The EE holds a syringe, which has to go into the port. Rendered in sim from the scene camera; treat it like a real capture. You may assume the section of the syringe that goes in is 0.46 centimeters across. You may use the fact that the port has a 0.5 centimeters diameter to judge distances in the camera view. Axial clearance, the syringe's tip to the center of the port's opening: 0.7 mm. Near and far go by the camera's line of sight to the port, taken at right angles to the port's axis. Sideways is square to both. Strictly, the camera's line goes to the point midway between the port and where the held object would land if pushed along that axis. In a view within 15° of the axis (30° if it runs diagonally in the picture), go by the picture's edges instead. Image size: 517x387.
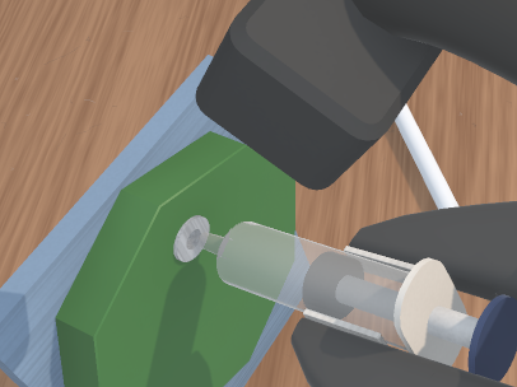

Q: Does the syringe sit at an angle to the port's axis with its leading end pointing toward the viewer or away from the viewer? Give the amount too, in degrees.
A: 12° away
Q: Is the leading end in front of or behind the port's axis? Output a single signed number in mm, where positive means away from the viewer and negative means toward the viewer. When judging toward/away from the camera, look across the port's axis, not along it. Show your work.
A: Leading end at [203, 240], port at [193, 239]
Gap along the axis ≈ 0.7 mm
Pushed straight in, it lands at [201, 239]
Its miss has a component of 6.6 px away from the viewer
Scale that way ≈ 2.28 px/mm
Offset = 6.6 / 2.28 = 2.9 mm
Answer: +2.9
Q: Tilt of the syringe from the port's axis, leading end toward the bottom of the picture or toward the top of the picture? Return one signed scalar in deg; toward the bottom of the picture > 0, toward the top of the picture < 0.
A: +3
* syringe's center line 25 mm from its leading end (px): [282, 267]
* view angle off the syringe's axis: 47°
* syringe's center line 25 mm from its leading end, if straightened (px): [291, 277]
